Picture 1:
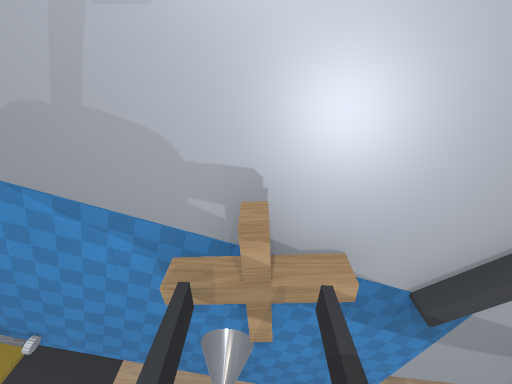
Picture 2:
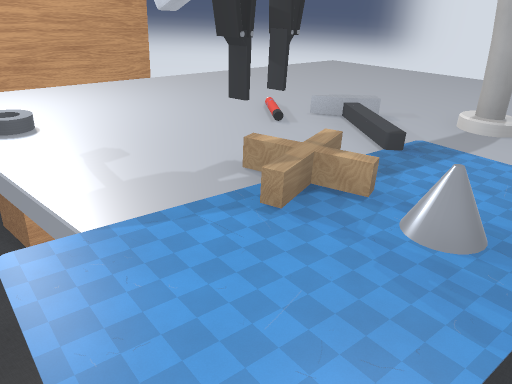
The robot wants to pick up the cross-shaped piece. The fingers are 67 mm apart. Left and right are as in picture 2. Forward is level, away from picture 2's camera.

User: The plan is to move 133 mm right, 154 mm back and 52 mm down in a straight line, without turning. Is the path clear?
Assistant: No.
